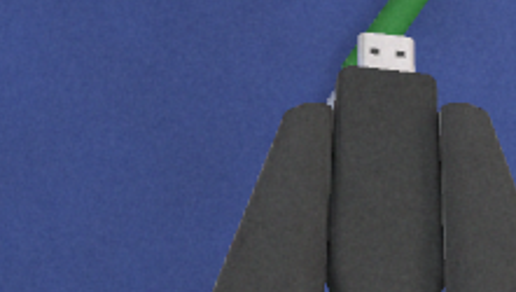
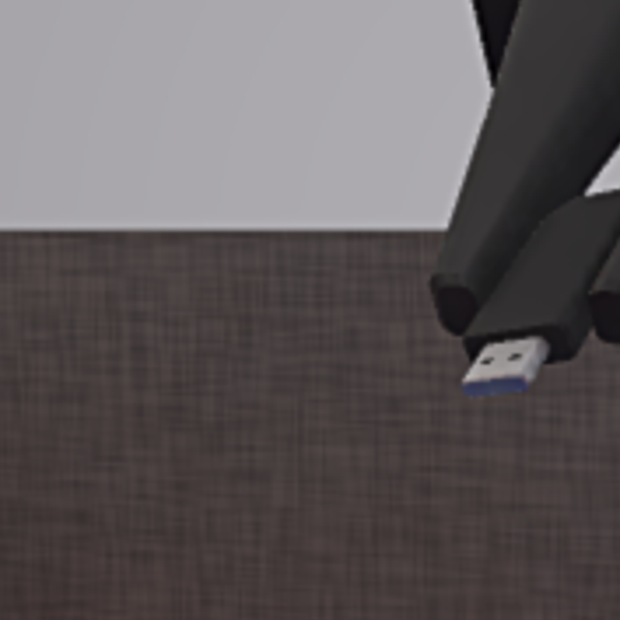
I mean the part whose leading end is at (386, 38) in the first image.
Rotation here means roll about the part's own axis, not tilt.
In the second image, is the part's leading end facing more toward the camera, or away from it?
toward
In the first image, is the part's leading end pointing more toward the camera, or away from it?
away
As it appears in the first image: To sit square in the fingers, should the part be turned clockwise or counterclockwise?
counterclockwise
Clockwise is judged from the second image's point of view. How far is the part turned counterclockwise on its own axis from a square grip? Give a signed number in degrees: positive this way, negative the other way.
11.8
